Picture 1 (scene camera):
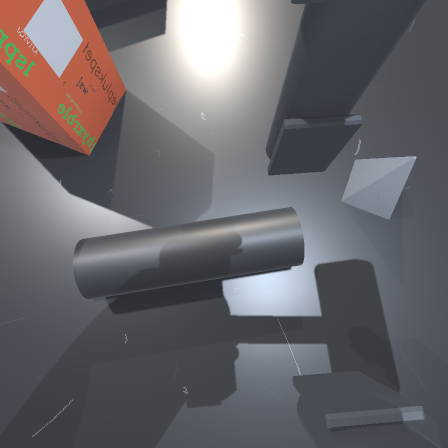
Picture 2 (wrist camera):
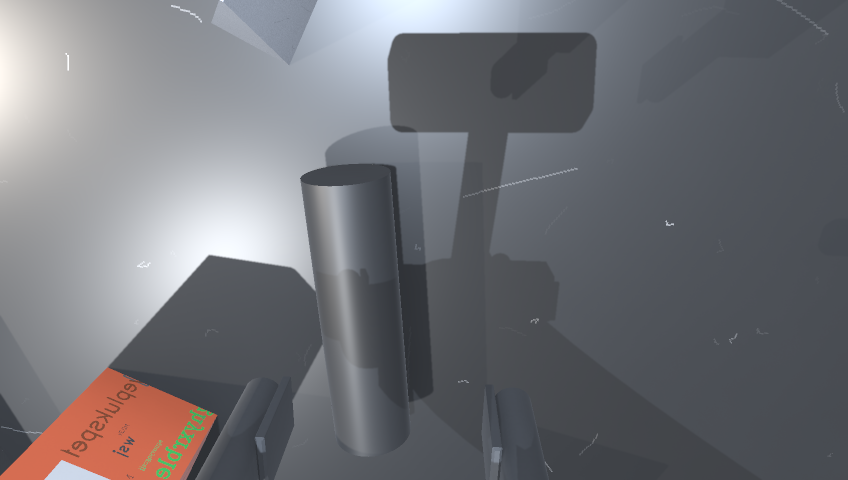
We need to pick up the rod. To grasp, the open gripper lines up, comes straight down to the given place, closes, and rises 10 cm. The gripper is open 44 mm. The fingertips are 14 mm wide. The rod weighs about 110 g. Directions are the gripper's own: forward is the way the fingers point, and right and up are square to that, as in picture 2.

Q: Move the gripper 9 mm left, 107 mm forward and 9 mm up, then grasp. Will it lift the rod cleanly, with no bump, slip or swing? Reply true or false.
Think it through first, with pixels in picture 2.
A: Open fingertips: (336, 216) and (445, 219)
Their height above the table: 21 mm
Way in: a finger hits the rod at (328, 211).
Answer: false

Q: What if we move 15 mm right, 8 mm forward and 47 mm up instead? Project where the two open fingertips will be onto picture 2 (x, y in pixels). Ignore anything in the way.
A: (361, 199) and (565, 206)

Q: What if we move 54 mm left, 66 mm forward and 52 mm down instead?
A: (199, 402) and (316, 407)

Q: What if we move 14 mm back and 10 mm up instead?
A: (272, 402) and (490, 411)

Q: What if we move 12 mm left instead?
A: (242, 398) and (432, 406)

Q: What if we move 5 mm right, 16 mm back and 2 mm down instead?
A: (296, 455) and (509, 465)

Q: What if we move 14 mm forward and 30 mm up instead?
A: (300, 259) and (486, 265)

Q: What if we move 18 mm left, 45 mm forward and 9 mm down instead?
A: (271, 334) and (412, 339)
